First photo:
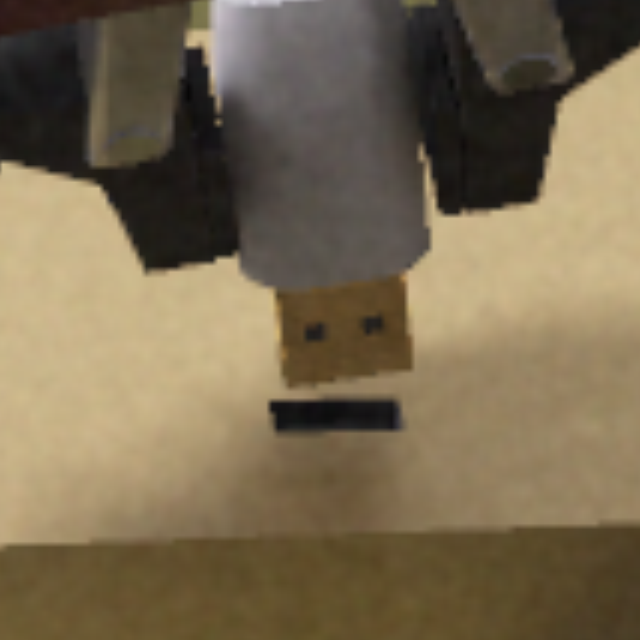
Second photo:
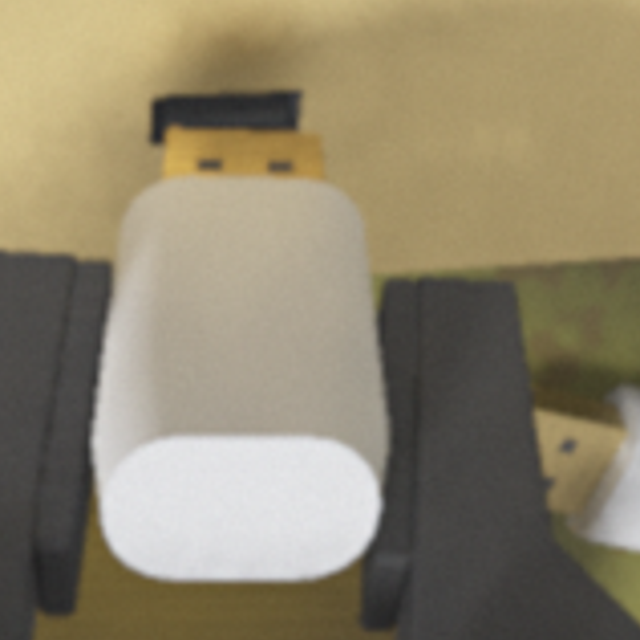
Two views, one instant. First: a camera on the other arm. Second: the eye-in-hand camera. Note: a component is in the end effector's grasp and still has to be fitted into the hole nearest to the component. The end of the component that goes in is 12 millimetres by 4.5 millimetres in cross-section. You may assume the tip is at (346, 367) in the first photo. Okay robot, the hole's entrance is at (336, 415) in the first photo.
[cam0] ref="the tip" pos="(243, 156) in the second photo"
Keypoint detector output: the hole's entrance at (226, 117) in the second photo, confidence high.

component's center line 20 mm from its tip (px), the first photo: (326, 181)
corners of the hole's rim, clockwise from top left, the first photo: (268, 401), (397, 396), (405, 429), (274, 433)
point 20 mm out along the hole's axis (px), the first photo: (350, 245)
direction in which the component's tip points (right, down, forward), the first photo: [0.16, 0.87, 0.47]
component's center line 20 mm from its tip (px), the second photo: (242, 301)
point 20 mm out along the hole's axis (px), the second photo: (260, 283)
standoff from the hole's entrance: 5.5 mm
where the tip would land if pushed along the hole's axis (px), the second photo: (234, 114)
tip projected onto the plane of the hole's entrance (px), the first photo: (343, 413)
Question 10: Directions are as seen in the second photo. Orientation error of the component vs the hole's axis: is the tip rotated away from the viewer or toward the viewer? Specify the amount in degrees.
9° away
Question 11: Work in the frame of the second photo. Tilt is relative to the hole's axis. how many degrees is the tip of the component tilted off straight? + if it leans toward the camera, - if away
-9°
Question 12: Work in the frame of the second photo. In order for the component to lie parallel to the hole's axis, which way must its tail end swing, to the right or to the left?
right
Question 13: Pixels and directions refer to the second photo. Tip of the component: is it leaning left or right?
Right.
